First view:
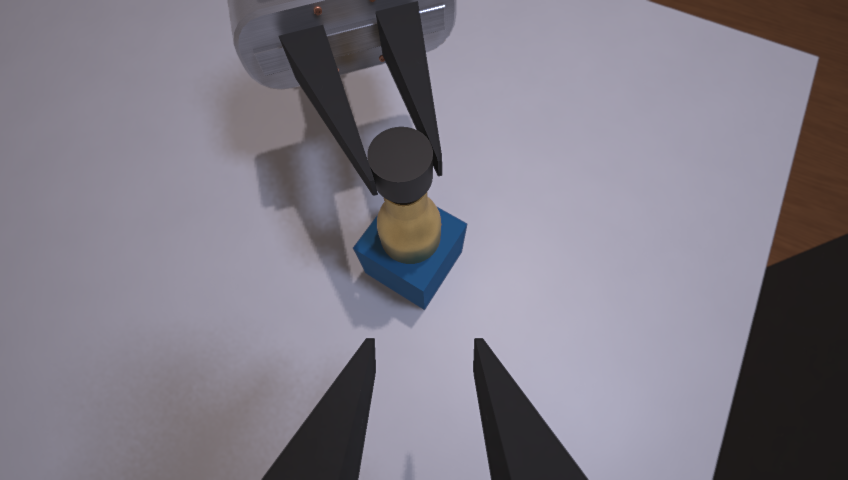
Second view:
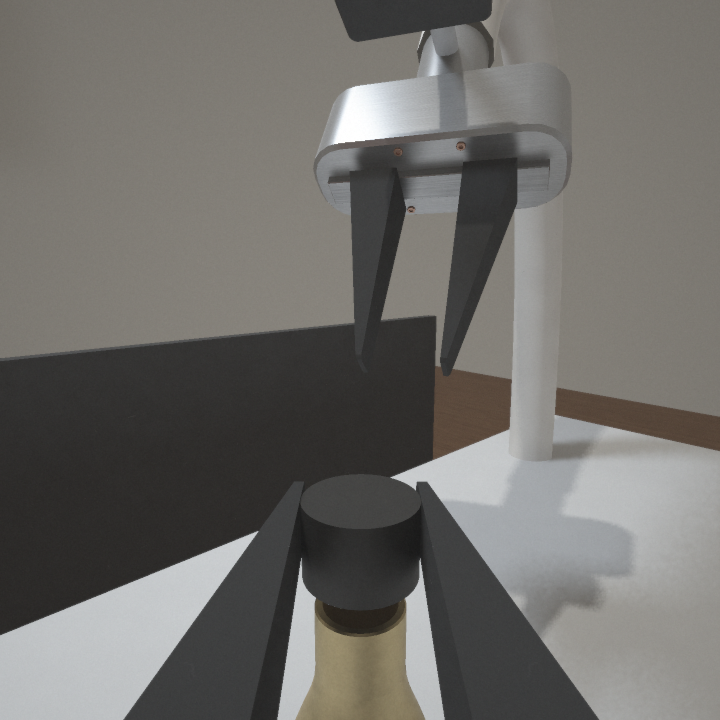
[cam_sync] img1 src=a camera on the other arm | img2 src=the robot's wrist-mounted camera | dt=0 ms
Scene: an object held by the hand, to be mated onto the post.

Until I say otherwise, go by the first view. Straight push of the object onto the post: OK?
Yes. It's lined up and straight, so slide it straight on.
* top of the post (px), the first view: (404, 185)
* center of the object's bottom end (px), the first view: (403, 176)
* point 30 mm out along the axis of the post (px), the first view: (400, 155)
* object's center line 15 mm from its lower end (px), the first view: (401, 161)
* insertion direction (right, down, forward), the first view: [0.02, 0.38, 0.93]
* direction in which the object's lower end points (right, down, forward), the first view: [0.02, 0.38, 0.93]
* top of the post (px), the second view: (360, 602)
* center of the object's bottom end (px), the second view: (360, 572)
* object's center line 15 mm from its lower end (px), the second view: (360, 523)
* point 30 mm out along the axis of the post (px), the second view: (360, 504)
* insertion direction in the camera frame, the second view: [0.00, 0.98, 0.18]
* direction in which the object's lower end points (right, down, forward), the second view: [0.00, 0.98, 0.18]
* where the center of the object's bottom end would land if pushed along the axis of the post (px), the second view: (360, 602)
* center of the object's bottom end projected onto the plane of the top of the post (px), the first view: (404, 185)
